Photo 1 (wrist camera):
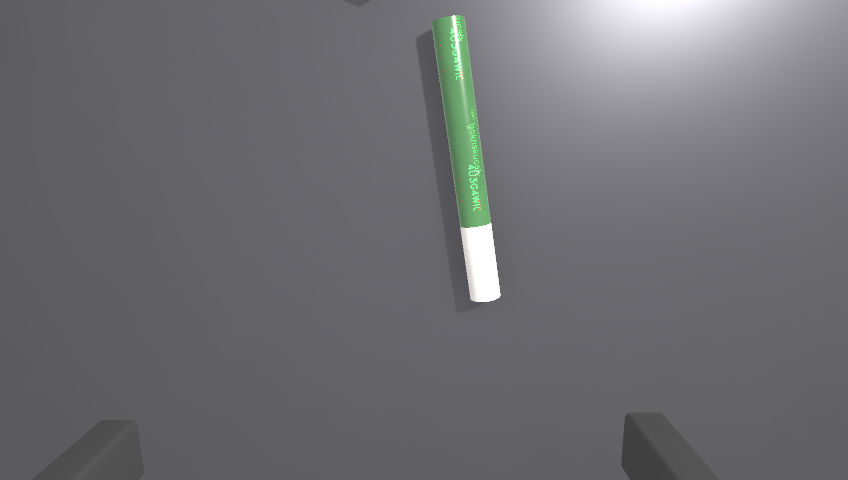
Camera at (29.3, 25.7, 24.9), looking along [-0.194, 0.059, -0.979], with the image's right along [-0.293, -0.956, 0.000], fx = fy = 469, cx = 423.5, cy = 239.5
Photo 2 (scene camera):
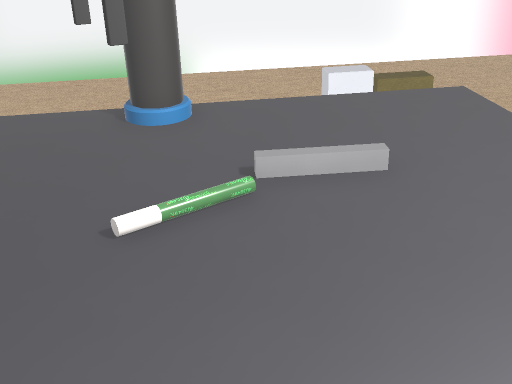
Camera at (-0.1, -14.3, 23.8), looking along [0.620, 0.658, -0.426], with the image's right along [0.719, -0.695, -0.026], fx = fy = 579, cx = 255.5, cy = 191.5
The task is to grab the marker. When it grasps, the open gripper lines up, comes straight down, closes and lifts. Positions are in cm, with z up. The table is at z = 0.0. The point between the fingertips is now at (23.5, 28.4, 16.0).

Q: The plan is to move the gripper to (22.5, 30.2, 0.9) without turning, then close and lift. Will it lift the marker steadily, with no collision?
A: No

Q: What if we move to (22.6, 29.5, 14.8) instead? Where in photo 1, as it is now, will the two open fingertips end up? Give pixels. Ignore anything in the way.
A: (145, 456) and (568, 450)
